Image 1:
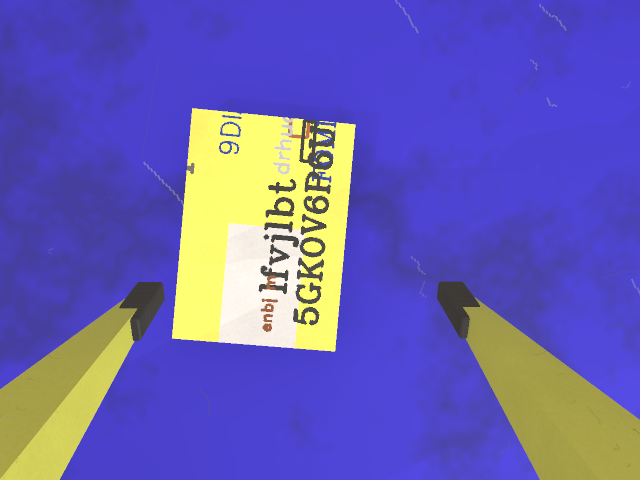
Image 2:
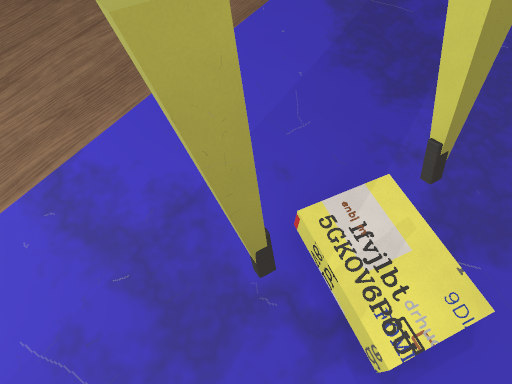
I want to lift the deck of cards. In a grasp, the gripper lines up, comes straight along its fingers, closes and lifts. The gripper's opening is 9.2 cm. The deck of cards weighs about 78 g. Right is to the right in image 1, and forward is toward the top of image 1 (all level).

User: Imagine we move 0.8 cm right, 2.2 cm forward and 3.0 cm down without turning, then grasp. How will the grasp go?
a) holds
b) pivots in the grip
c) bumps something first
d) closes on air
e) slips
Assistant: c
